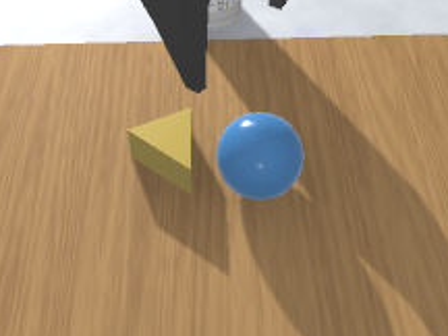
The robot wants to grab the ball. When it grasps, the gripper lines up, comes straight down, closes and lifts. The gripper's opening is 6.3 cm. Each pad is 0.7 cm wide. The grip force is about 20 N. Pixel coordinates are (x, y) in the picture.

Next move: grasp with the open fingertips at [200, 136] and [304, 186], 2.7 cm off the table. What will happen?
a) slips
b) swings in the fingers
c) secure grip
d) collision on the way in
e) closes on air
c
